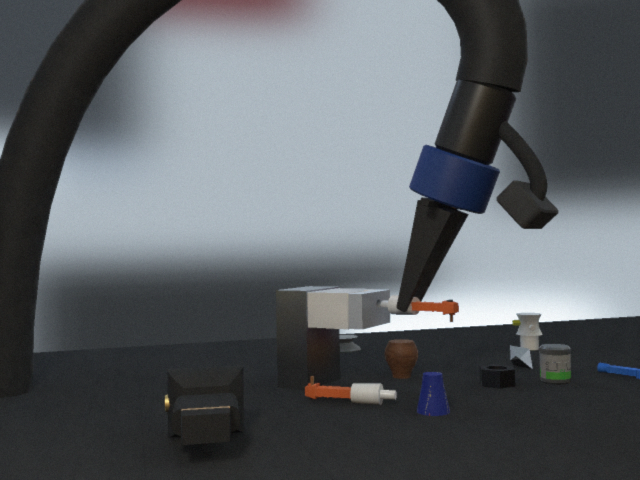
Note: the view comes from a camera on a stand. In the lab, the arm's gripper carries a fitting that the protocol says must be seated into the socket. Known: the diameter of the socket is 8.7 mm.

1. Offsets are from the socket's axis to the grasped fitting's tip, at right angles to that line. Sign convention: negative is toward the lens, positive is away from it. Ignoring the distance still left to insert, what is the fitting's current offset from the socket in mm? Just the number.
-3.6

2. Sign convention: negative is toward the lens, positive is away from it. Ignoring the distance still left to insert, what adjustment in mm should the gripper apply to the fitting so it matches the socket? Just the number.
3.6

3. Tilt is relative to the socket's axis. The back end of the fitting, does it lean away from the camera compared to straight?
No

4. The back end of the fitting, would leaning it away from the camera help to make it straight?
Yes
